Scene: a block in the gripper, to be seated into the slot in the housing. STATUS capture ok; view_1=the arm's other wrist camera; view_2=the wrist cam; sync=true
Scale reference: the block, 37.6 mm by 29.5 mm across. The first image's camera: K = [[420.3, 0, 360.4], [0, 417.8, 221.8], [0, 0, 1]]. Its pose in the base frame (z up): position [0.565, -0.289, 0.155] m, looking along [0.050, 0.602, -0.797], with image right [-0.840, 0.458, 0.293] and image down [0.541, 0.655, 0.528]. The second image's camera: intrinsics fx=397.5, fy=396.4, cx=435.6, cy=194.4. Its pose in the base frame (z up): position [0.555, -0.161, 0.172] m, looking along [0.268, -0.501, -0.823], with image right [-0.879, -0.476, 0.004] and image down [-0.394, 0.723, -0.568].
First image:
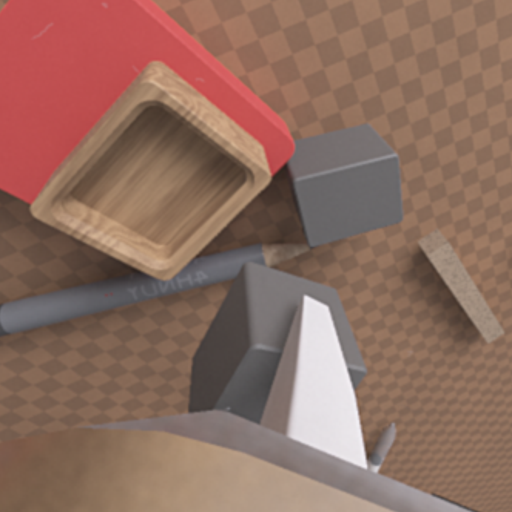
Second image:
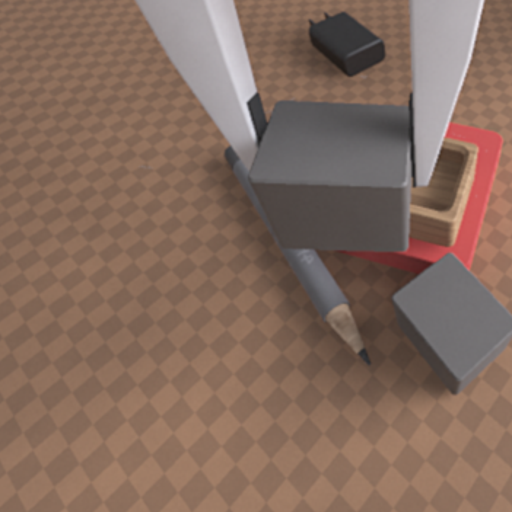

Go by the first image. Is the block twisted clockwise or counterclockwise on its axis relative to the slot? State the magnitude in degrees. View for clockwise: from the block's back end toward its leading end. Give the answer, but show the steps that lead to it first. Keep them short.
Across its leading end, its midline runs from [218, 312] to [307, 334]
Matched to the slot, that would run from [226, 302] to [299, 343]
So it's rolled about 16° counterclockwise
Final answer: 16° counterclockwise

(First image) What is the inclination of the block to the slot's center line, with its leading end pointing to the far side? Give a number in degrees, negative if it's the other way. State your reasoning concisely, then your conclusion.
Leading end at [265, 324]
20 mm back along its center line: [272, 376]
If it were straight, that would be at [274, 380]
The difference has a component of 3.6 px to the near side
At about 2.58 px/mm, that's 3.6 / 2.58 = 1.4 mm
Its back end leans asin(1.4 / 20) = 4° that way, so its leading end points to the far side
Final answer: 4

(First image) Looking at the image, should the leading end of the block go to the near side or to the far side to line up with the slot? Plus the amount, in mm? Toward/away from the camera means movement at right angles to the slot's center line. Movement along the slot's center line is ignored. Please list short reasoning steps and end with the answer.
The first image: leading end at [265, 324], slot at [158, 194]
The second image: leading end at [350, 211], slot at [409, 167]
Let g be the gap along the axis, d the offset away from the first image's camera, and s the offset to the right in the first image
s ≈ 28.4 mm
In the first image it looks 32.1 mm out along the axis: 0.48 g + 0.85 d - 0.19 s = 32.1
In the second image it looks -12.4 mm out along the axis: 0.63 g - 0.24 d - 0.74 s = -12.4
Solving: g = 25.1 mm, d = 29.9 mm
Final answer: 29.9 mm to the near side

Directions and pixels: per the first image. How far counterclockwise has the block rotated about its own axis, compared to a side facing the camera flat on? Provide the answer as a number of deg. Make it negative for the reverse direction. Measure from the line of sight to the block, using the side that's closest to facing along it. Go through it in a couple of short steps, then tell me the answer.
Across its leading end, its midline runs from [218, 312] to [307, 334]
Square to the camera, that would run from [215, 333] to [312, 315]
So it's rolled about 31° clockwise
Final answer: -31

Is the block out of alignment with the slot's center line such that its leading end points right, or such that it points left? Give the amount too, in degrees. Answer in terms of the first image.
2° right

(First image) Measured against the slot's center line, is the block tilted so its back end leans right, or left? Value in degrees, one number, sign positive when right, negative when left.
-2
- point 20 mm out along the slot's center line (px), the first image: [150, 232]
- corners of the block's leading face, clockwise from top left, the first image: [246, 261], [336, 289], [280, 375], [193, 359]
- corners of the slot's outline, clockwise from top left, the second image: [378, 130], [466, 149], [446, 210], [349, 186]
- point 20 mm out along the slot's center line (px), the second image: [407, 135]
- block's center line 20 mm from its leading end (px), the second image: [342, 169]
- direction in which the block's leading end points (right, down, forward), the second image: [-0.06, 0.61, 0.79]
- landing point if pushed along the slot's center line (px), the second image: [362, 247]
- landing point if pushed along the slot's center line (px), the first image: [257, 271]
